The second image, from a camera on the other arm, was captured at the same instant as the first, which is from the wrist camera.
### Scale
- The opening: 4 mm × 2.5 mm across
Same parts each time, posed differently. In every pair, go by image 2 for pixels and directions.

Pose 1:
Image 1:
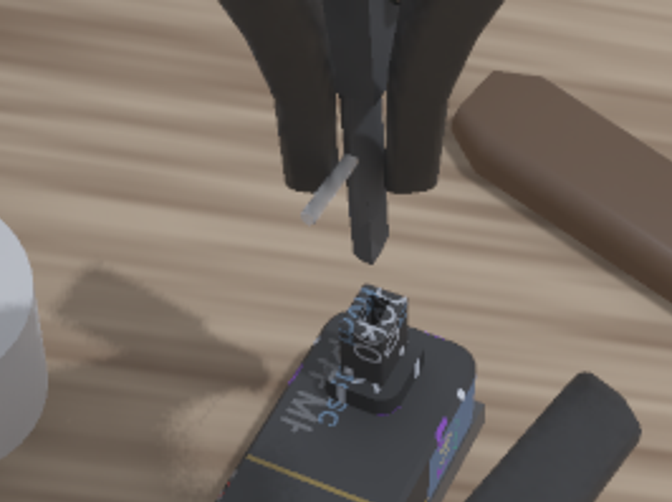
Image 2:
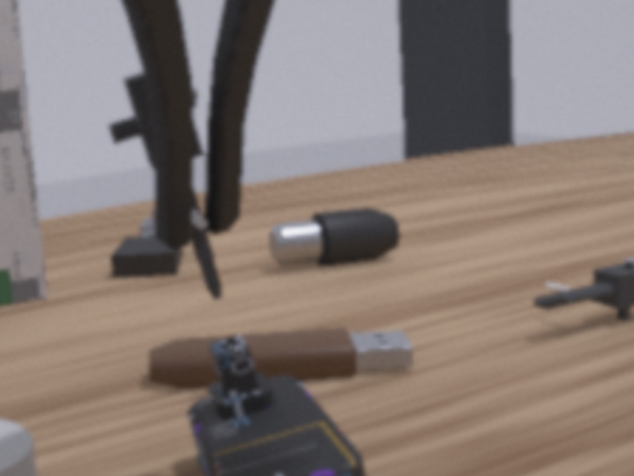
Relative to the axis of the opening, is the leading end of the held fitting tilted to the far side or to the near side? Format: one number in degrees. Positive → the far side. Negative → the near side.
0
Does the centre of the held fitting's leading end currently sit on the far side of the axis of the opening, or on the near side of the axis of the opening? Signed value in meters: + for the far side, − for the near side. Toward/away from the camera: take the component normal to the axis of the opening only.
0.0000
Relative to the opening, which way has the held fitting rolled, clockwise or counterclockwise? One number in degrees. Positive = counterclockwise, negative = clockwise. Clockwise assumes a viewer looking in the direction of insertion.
-3
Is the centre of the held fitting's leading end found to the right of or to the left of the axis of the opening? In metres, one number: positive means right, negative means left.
0.0000
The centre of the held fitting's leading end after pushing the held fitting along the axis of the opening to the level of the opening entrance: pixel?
[228, 344]
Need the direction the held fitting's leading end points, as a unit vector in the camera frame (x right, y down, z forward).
[0.28, 0.89, 0.37]

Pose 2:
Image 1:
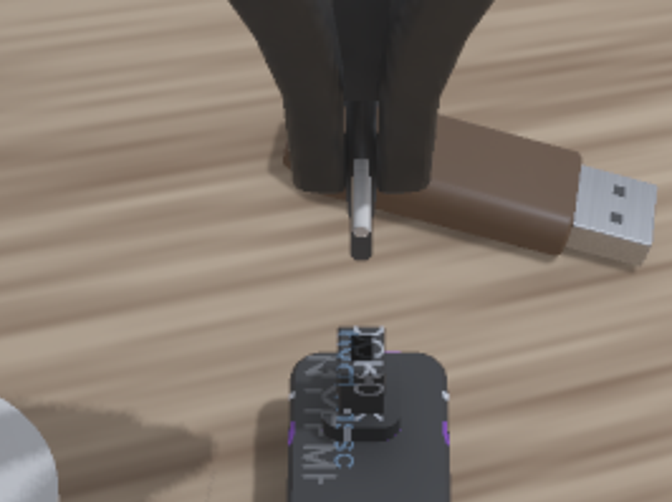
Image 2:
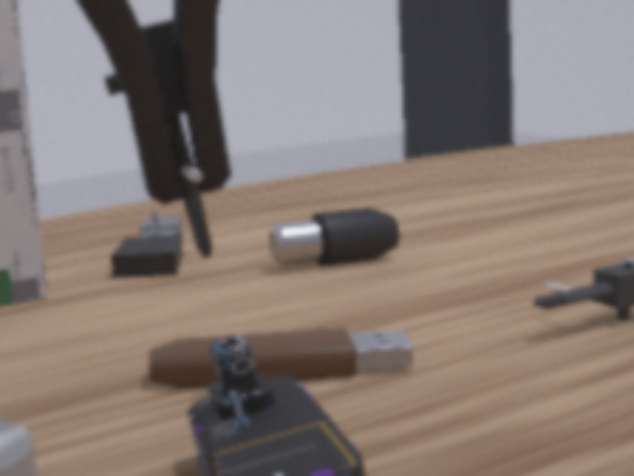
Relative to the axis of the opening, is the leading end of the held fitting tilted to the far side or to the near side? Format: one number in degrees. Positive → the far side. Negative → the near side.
0
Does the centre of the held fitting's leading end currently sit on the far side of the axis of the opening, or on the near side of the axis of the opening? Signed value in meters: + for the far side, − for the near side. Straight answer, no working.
0.0000
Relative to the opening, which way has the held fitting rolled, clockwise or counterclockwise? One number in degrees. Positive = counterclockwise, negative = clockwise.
0
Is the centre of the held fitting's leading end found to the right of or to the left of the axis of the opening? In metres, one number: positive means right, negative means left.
0.0000
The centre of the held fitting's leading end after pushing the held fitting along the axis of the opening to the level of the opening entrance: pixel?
[228, 343]
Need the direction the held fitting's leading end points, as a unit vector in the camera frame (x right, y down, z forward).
[0.24, 0.90, 0.37]

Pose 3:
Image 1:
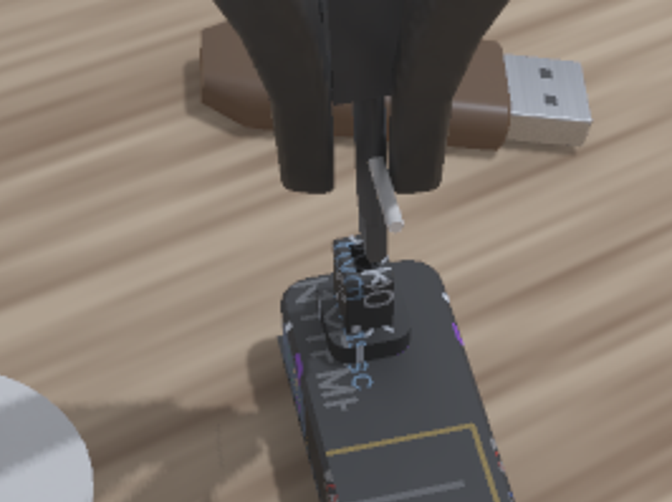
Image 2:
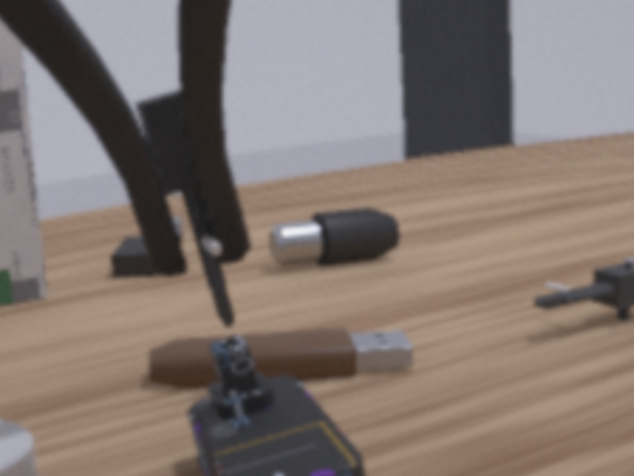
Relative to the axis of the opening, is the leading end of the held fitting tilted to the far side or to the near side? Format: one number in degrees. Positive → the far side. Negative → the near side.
-1
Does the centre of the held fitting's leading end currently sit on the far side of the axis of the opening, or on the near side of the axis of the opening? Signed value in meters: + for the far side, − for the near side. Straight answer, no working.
-0.0038
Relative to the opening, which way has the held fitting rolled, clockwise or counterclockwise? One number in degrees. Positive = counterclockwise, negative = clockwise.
-1
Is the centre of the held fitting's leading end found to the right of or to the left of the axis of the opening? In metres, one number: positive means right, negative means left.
0.0008
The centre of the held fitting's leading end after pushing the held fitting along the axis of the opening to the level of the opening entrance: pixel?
[234, 350]
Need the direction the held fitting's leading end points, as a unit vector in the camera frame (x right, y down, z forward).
[0.27, 0.90, 0.35]
